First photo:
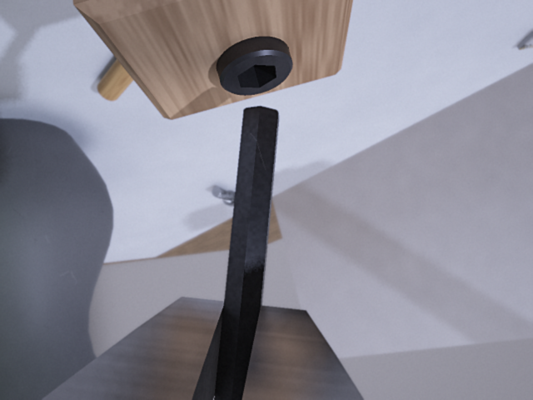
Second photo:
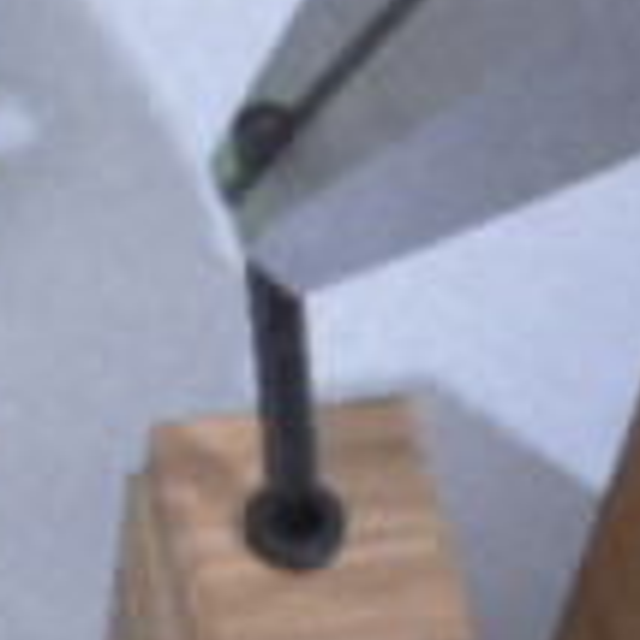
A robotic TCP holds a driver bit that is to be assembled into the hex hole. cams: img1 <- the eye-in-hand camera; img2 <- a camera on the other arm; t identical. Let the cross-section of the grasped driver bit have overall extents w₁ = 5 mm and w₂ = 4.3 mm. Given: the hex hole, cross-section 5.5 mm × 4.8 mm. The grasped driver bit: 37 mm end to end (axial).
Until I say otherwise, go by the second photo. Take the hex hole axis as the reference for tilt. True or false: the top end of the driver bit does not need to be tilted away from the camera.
True
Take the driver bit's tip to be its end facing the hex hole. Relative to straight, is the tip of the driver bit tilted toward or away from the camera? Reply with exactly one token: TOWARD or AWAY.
TOWARD
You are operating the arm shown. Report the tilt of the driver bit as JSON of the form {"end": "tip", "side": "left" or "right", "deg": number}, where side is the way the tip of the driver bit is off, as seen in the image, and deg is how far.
{"end": "tip", "side": "right", "deg": 14}
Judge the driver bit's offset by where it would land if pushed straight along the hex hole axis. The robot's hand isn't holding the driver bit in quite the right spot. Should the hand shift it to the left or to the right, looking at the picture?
It should shift it to the right.
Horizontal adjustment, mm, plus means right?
0.9 mm
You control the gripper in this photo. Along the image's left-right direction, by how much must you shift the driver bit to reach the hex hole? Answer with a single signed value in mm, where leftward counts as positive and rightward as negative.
-0.9 mm
